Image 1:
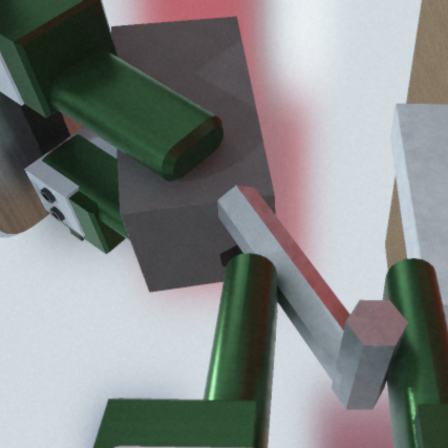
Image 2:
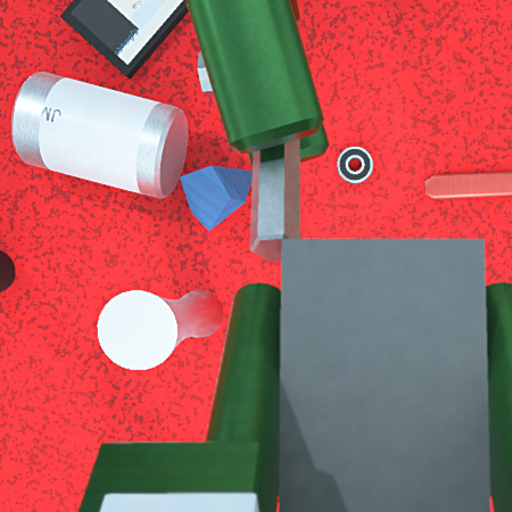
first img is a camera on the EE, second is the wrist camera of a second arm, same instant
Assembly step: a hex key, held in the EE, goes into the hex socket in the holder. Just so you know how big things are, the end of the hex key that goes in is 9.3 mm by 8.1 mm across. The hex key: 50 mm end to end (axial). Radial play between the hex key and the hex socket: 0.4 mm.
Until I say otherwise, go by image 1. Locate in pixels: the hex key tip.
(235, 200)

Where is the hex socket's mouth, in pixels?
(239, 257)

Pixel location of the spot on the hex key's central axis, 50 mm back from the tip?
(376, 395)

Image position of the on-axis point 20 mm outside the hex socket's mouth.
(251, 330)

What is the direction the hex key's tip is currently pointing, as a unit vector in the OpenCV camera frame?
[-0.54, -0.72, 0.44]

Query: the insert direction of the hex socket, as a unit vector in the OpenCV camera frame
[-0.21, -0.84, 0.50]

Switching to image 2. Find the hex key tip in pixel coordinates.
(274, 250)

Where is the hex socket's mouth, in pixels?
(408, 267)

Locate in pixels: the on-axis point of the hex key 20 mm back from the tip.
(276, 163)

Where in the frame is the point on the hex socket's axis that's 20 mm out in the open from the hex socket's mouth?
(407, 160)

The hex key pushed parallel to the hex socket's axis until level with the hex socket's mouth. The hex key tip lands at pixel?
(274, 268)

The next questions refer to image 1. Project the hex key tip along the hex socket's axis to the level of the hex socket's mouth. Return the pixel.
(233, 187)

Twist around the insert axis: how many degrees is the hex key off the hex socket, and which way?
4.8°, clockwise

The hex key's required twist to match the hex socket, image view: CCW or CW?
CCW

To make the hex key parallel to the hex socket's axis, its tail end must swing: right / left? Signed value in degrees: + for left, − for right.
+20.5

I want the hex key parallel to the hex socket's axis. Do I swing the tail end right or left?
left

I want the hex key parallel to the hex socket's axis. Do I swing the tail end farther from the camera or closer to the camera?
farther

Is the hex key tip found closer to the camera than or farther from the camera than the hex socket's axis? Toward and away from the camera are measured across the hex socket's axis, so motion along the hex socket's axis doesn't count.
closer

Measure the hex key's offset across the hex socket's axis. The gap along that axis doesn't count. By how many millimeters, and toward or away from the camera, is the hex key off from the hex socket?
24.2 mm toward the camera.
